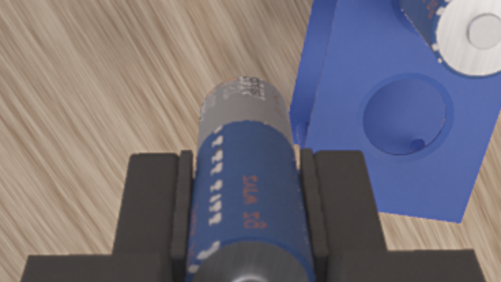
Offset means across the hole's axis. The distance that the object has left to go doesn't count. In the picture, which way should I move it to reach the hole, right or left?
right
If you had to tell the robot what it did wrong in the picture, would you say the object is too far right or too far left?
I'd say it's too far left.
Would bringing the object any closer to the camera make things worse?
Yes
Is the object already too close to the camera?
Yes
